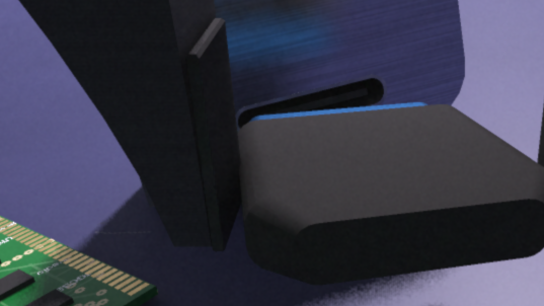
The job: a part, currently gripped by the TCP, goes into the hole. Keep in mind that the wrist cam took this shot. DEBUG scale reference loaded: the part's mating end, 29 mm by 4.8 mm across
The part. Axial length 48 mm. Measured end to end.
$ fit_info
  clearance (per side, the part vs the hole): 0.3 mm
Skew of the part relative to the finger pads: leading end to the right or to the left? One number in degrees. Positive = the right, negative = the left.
-13
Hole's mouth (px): (312, 106)

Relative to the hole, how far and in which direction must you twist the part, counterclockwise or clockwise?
Twist it 9° counterclockwise.

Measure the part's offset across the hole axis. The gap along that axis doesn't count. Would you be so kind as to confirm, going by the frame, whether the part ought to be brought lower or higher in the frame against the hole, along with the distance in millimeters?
Lower, 6.0 mm

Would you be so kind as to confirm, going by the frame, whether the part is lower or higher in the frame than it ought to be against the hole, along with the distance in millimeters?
Higher, 6.0 mm

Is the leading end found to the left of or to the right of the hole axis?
Left

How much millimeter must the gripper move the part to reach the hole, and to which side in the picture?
1.9 mm to the right
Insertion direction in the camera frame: [-0.31, -0.36, 0.88]
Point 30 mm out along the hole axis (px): (353, 157)

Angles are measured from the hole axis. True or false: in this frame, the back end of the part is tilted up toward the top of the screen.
True

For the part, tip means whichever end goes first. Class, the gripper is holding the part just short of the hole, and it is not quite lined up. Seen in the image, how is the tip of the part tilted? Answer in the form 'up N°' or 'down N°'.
down 4°
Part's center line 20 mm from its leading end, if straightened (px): (380, 168)
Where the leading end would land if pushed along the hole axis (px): (301, 77)
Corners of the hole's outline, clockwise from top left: (235, 112), (380, 75), (385, 101), (242, 138)
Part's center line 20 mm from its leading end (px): (366, 158)
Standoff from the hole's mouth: 30.5 mm
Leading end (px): (341, 123)
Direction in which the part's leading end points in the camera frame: [-0.22, -0.30, 0.93]
